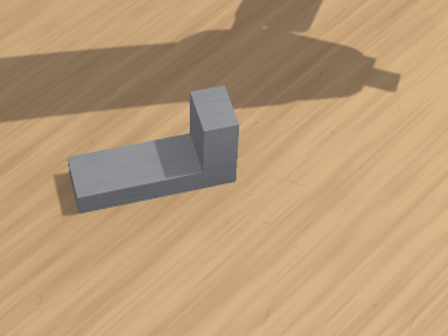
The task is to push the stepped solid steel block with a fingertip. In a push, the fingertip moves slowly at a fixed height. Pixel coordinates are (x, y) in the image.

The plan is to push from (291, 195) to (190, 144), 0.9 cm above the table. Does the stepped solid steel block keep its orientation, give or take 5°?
No.
